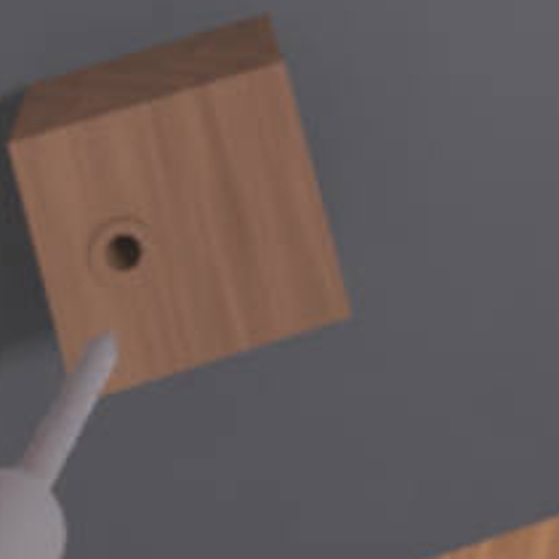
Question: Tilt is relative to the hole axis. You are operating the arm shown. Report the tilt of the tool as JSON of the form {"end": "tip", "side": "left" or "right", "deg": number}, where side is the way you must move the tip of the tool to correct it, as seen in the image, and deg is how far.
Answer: {"end": "tip", "side": "left", "deg": 11}

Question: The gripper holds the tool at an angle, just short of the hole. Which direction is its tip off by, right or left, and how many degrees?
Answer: Right, 11 degrees

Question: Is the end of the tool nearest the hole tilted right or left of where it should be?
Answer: right
